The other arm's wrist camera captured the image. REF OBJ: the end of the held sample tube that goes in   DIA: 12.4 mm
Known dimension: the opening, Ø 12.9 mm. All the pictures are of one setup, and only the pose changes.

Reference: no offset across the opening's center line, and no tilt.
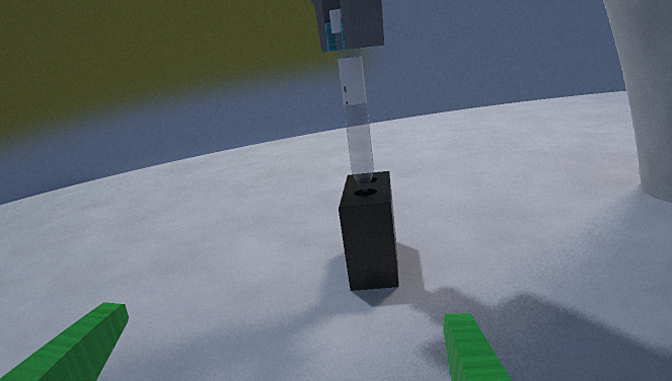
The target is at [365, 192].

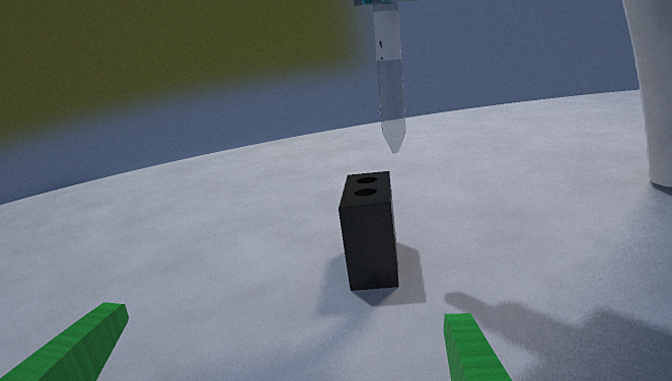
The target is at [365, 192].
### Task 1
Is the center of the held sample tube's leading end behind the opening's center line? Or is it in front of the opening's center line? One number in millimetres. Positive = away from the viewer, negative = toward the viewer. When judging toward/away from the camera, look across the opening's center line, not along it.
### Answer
-7.3
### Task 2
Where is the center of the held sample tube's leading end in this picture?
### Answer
[395, 152]
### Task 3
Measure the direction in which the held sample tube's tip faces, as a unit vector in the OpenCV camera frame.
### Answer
[0.07, 0.92, 0.38]

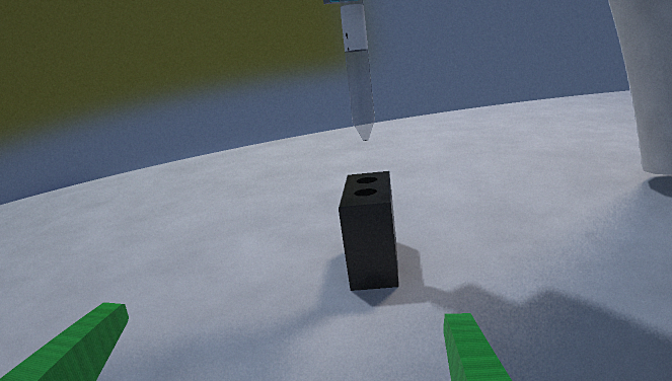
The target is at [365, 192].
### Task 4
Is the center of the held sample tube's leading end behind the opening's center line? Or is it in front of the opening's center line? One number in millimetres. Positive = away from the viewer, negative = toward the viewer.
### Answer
2.4
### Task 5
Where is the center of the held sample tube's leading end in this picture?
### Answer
[365, 140]
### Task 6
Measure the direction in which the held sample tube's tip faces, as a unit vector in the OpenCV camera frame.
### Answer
[0.10, 0.96, 0.27]

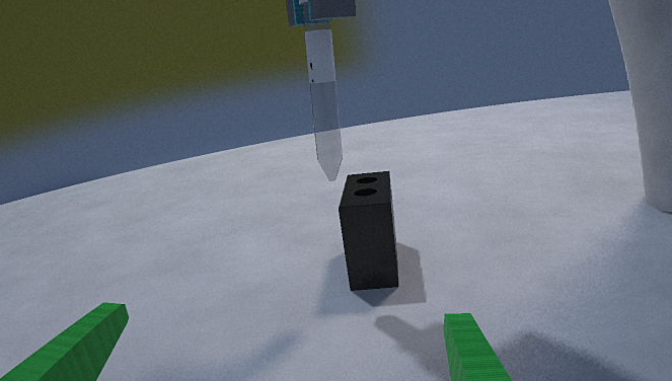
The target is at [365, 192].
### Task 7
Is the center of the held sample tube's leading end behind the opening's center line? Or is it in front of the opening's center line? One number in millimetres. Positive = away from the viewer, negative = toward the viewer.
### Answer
-23.2
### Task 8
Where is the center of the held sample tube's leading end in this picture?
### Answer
[332, 180]
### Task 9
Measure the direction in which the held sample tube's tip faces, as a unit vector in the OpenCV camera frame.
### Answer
[0.07, 0.94, 0.34]

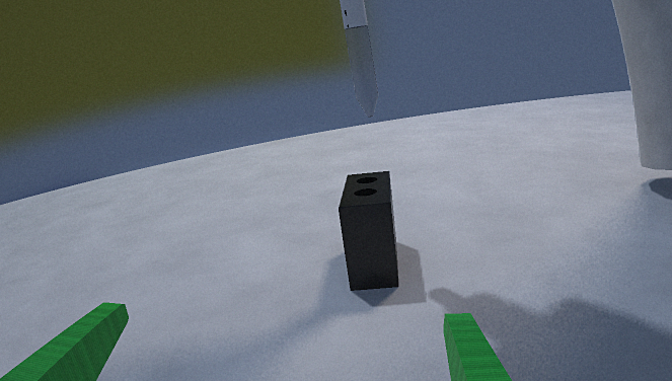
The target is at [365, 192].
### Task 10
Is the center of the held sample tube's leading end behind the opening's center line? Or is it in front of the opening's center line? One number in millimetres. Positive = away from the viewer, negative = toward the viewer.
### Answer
4.9
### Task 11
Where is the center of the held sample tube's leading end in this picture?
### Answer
[370, 116]
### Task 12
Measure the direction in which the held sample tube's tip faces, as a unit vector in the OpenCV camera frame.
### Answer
[0.15, 0.93, 0.34]

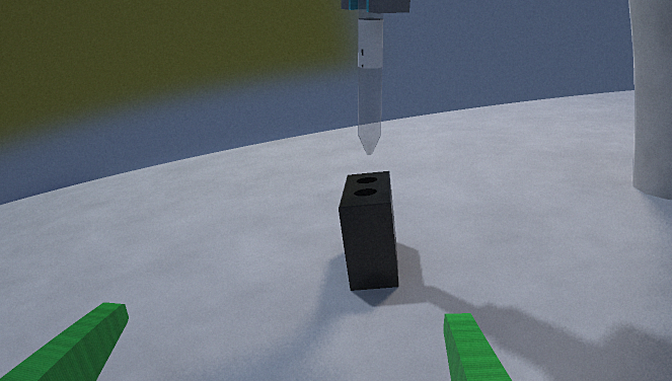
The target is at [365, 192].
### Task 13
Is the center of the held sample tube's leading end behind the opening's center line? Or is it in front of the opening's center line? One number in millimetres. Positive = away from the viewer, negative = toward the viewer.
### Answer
2.9
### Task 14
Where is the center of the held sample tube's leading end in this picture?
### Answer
[369, 153]
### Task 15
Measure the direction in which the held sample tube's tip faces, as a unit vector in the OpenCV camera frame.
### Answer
[-0.01, 0.87, 0.49]

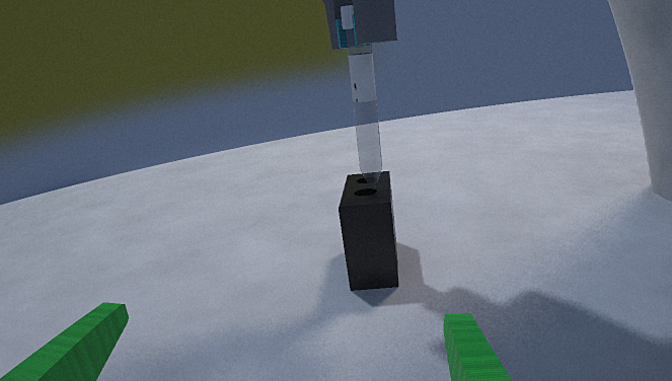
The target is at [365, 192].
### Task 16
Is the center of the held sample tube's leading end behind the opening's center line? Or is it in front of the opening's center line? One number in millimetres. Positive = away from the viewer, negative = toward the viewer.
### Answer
0.7
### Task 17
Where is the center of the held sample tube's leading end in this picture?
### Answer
[372, 187]
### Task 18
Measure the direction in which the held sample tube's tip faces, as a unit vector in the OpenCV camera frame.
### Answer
[0.09, 0.92, 0.39]

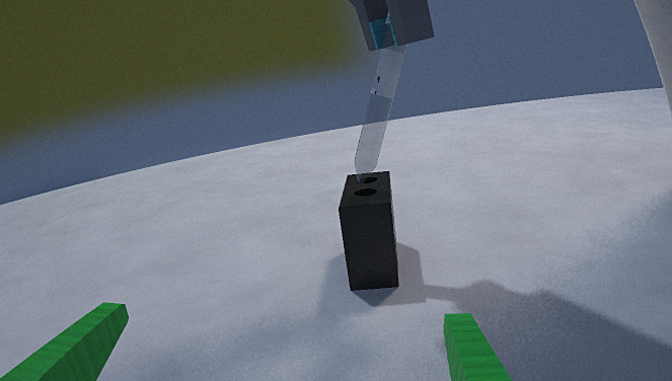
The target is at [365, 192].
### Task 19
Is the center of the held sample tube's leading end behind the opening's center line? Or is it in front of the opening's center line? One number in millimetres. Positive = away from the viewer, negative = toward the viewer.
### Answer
-0.6
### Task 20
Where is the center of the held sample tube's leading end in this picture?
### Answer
[360, 182]
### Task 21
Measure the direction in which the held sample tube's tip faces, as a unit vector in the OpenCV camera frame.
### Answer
[-0.24, 0.93, 0.28]
